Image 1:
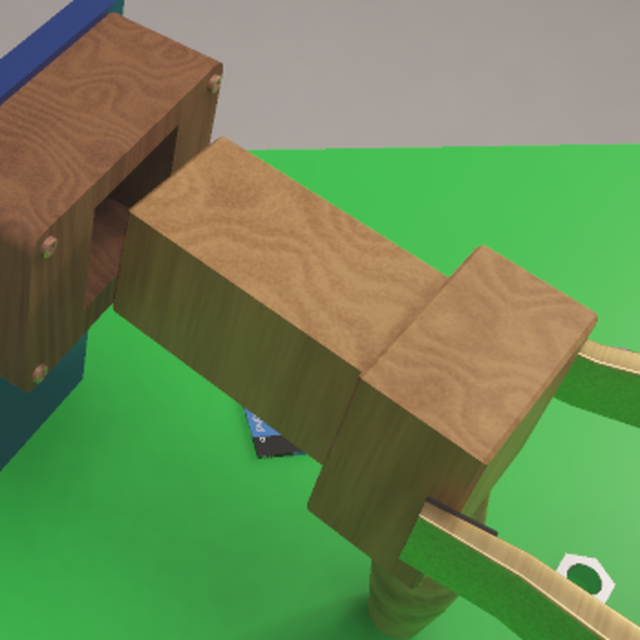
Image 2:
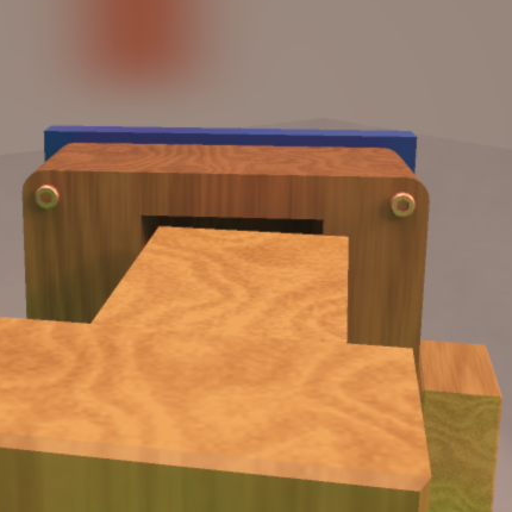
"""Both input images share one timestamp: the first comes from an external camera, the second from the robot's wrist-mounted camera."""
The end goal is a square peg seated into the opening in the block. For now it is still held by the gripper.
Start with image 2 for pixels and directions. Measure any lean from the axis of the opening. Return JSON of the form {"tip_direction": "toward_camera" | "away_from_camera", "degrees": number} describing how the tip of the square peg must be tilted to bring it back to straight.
{"tip_direction": "away_from_camera", "degrees": 2}

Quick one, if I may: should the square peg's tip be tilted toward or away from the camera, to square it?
Away

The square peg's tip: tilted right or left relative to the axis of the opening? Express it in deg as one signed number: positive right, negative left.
6

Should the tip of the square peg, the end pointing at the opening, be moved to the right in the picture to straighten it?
No
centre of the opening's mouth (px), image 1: (131, 217)
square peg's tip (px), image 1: (164, 221)
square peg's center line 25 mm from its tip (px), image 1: (243, 275)
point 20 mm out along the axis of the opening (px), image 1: (198, 254)
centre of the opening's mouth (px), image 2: (229, 303)
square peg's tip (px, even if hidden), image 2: (250, 317)
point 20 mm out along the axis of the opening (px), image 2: (227, 340)
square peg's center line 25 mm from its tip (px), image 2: (235, 371)
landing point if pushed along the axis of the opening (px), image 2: (250, 305)
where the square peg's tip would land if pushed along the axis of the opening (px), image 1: (140, 208)

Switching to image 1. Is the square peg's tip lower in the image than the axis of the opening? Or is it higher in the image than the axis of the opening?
higher

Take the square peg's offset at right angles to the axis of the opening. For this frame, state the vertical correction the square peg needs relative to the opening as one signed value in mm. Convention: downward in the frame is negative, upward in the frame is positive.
-3.2 mm
